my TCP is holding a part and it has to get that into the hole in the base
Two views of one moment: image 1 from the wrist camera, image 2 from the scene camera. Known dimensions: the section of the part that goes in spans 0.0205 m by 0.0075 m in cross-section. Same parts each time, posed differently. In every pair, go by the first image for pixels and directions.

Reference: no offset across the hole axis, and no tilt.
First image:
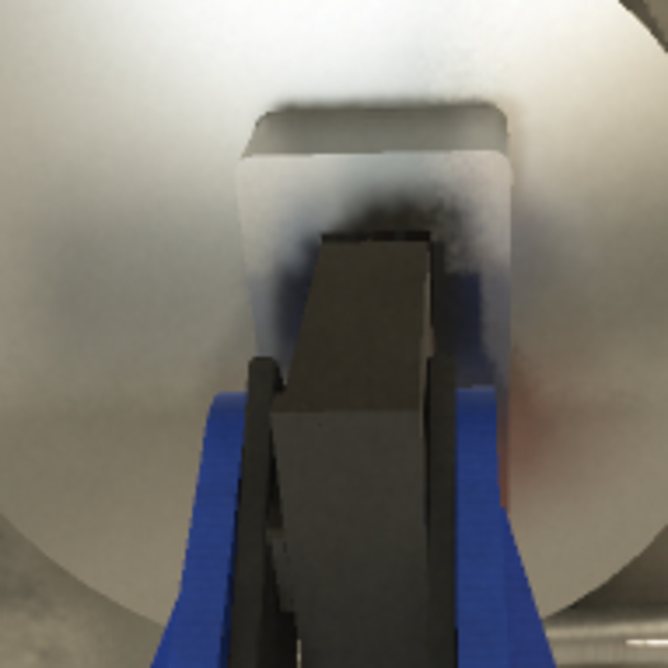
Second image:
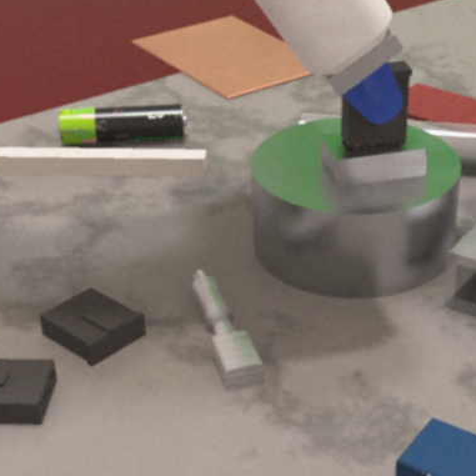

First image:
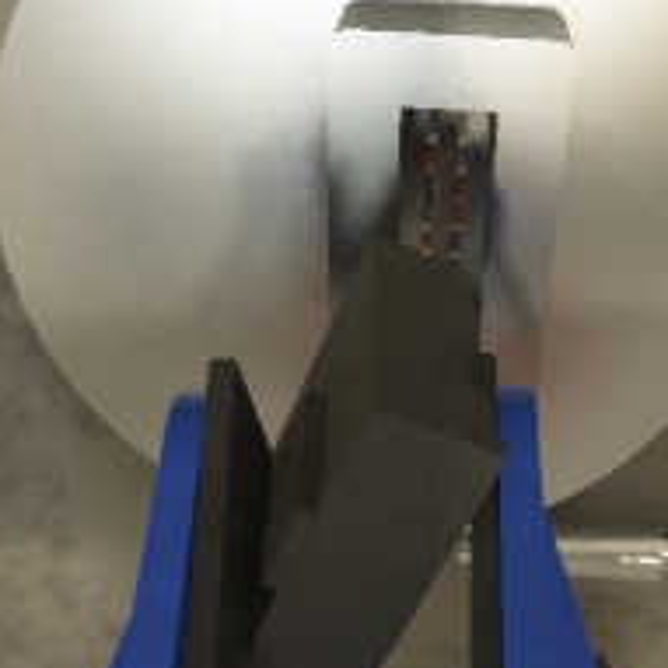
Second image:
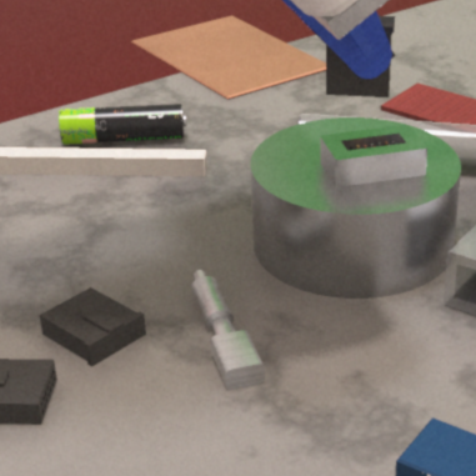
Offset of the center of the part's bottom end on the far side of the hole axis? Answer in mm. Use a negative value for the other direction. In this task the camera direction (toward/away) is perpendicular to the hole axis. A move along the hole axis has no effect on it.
+4.3
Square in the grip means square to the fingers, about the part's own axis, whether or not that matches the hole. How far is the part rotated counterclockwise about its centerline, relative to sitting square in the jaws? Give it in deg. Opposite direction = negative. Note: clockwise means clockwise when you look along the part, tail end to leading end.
-27
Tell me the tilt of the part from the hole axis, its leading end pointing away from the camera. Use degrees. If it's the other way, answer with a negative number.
-1
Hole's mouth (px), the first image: x=441, y=233
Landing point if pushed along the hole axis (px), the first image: x=378, y=275
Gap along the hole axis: 16.3 mm
